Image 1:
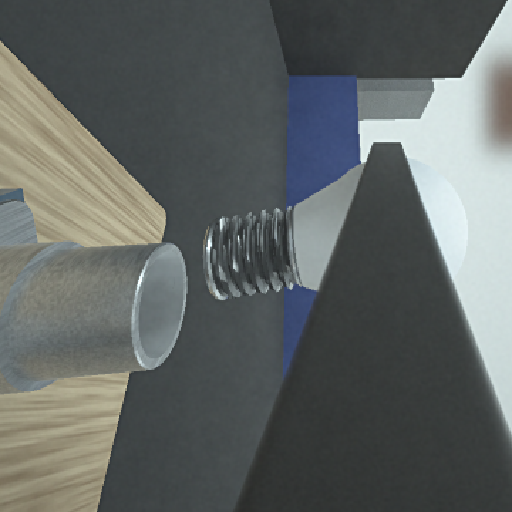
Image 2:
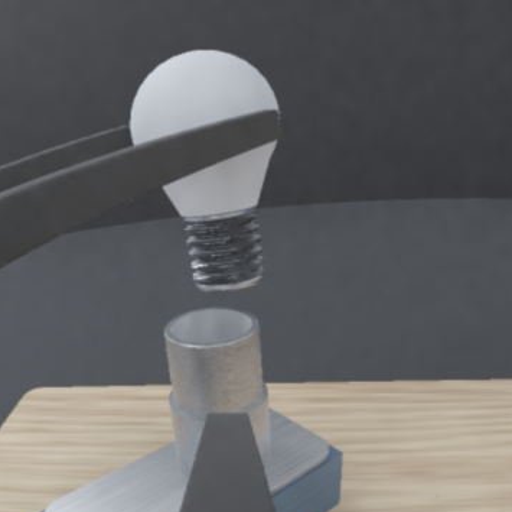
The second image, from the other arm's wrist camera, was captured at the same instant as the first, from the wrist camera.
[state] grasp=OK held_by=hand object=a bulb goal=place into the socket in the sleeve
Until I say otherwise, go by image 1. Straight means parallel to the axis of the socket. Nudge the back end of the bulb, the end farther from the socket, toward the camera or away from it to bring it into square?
Away from it
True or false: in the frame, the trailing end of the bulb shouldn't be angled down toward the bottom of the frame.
False
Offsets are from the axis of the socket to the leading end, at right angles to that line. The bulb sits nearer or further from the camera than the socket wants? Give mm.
Further, 9 mm.
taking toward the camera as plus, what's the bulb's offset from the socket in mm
-9 mm
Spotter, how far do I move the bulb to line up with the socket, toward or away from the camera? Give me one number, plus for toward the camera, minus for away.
+9 mm
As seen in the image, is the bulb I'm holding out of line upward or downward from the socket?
upward
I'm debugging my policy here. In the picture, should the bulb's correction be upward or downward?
Downward
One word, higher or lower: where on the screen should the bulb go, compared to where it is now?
lower
